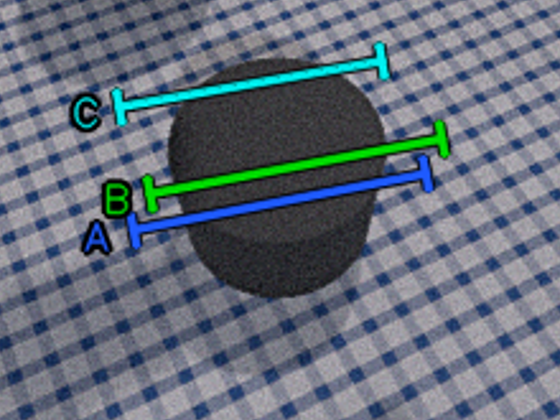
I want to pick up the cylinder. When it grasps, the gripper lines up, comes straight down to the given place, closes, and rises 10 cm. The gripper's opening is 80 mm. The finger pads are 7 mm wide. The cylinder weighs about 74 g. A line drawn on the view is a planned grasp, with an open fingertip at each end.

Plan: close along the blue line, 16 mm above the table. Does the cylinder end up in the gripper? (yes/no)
yes
